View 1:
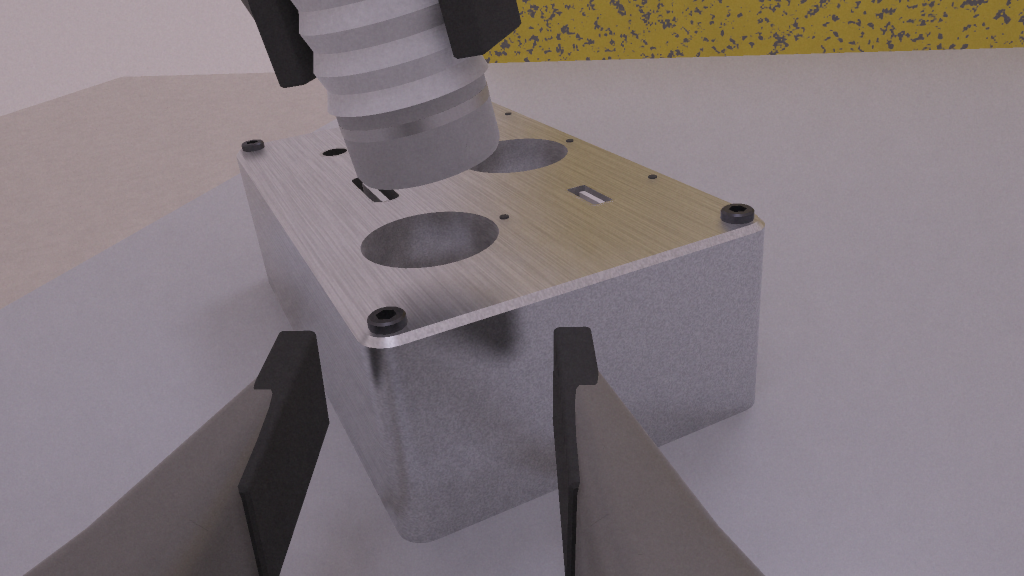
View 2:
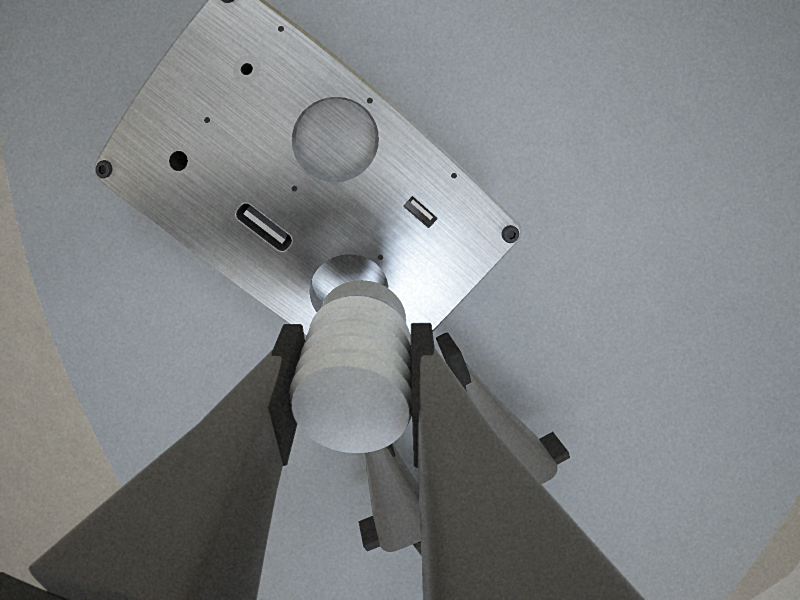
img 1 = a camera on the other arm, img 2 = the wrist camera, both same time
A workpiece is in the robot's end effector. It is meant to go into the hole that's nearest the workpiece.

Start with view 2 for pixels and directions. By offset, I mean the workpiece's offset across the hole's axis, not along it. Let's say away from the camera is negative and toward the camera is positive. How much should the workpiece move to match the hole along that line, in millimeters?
+2 mm
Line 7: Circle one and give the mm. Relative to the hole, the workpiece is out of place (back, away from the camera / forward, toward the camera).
Back, away from the camera, 2 mm
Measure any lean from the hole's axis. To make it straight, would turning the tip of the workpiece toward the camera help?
No
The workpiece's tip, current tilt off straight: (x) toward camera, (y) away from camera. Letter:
x
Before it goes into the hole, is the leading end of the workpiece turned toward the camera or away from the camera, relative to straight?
toward
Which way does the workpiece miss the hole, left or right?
right
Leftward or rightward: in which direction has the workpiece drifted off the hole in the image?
Rightward
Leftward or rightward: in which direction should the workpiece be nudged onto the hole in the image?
Leftward
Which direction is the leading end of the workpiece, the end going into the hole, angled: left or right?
right
